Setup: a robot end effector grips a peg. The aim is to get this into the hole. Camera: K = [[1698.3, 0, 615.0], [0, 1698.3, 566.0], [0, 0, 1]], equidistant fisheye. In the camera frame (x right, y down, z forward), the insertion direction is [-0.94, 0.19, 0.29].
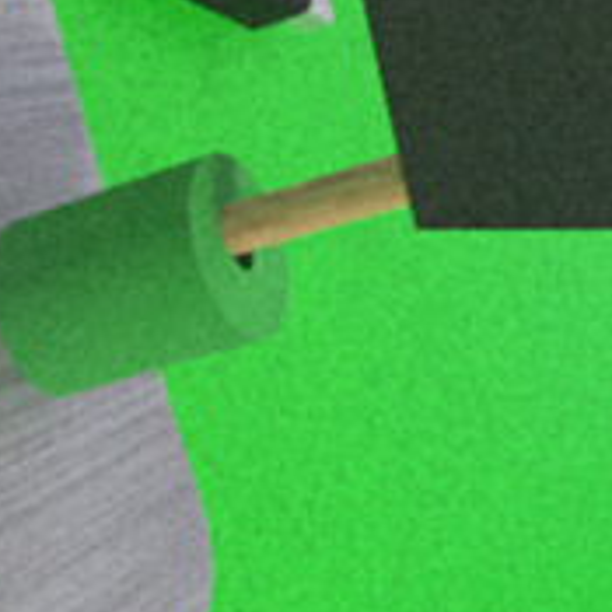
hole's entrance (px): (241, 245)
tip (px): (231, 230)
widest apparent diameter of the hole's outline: 52 px
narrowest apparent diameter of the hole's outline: 23 px
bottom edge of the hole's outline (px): (248, 270)
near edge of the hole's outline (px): (229, 249)
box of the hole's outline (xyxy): [227, 220, 254, 270]
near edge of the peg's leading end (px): (220, 233)
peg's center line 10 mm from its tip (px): (334, 198)
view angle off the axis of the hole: 64 degrees
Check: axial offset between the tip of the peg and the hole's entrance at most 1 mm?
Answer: yes
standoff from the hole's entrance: 0 mm
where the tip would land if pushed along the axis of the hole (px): (229, 230)
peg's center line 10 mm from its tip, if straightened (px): (334, 198)
